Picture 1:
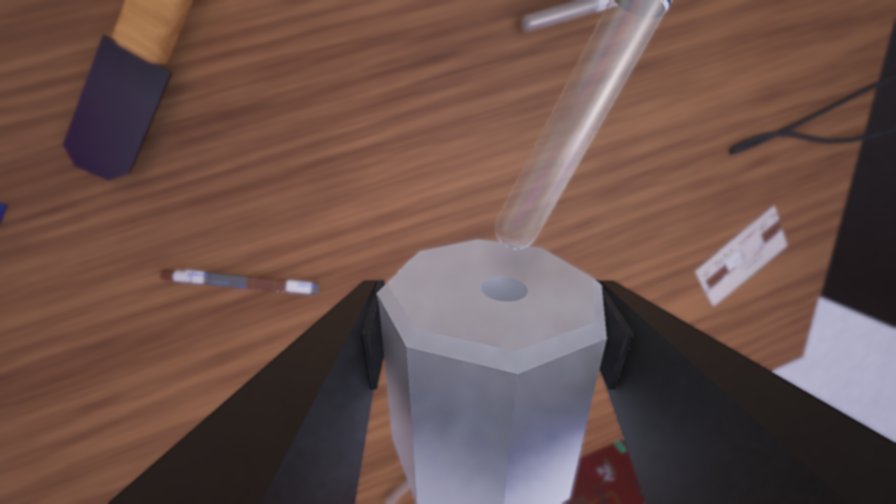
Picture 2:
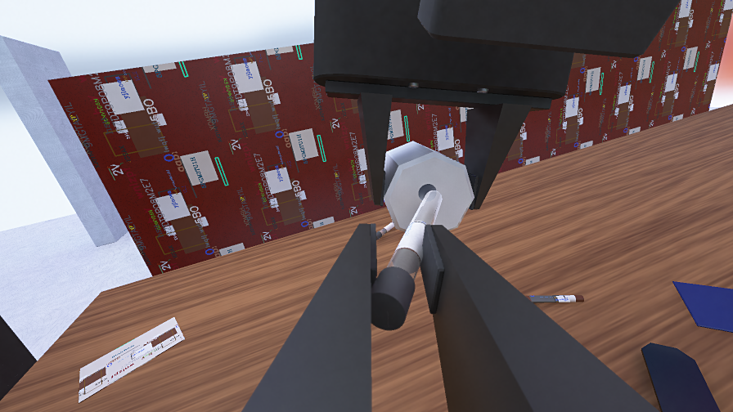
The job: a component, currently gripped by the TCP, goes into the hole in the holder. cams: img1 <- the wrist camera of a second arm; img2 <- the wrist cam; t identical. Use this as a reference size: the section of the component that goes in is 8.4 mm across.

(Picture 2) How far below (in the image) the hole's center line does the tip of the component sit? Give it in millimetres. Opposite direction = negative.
-1.4

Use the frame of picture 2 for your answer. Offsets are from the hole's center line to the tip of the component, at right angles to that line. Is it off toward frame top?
Yes

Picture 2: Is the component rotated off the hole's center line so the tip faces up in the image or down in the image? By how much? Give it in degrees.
Up, 1°

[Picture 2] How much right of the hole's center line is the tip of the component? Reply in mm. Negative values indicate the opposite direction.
+0.4

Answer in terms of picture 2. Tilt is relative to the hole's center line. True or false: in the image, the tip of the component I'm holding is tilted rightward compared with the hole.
True

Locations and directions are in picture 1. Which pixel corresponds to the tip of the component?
[506, 245]

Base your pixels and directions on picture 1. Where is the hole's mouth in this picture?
[504, 288]

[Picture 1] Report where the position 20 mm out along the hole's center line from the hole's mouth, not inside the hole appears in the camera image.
[510, 198]

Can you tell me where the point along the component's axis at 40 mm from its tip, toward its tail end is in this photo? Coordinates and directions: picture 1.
[623, 31]

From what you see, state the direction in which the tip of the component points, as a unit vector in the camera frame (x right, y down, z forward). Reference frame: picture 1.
[-0.40, 0.85, 0.35]

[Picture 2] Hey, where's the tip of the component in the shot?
[434, 196]

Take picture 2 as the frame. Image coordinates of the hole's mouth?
[427, 192]

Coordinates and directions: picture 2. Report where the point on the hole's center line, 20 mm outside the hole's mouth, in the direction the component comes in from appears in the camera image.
[439, 205]

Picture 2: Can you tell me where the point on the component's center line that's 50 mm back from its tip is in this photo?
[415, 238]

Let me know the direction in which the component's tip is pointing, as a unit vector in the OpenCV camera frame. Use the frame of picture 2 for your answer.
[0.34, -0.31, 0.89]

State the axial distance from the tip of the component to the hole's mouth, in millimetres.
10.7 mm

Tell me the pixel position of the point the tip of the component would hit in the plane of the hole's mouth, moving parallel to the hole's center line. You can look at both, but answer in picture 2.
[428, 190]

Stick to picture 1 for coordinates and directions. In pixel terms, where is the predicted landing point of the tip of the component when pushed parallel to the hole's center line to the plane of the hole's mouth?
[503, 291]

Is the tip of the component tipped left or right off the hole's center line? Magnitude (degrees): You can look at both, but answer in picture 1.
Left, 23°

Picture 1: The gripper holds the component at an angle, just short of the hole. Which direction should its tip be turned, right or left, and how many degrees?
Right, 23 degrees

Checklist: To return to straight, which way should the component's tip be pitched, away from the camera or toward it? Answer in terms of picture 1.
The tip should be pitched 7° away from the camera.

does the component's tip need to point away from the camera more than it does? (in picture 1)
yes

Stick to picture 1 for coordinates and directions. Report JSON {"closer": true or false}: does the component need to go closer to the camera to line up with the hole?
{"closer": false}

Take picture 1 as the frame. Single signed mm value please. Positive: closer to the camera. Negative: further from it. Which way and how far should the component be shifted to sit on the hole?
-1.4
